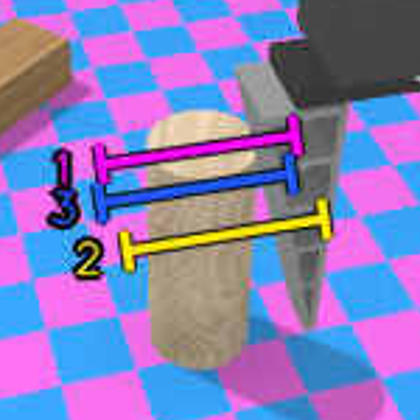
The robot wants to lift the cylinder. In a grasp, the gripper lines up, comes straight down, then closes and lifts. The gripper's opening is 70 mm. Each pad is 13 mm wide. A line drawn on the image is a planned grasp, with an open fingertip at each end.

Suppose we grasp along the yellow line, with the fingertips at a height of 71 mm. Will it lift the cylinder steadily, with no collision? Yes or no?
No
